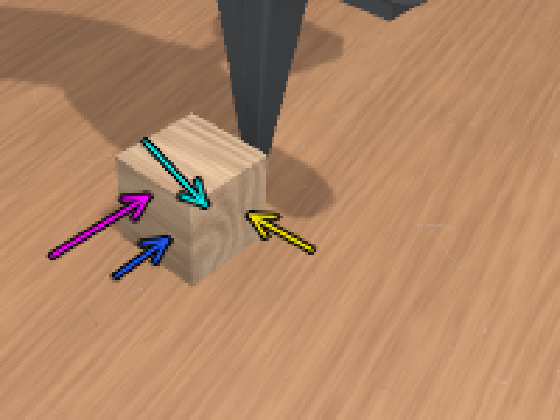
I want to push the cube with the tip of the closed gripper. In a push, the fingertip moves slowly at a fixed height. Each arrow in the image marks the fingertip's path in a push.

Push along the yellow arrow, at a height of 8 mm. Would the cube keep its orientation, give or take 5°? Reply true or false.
false
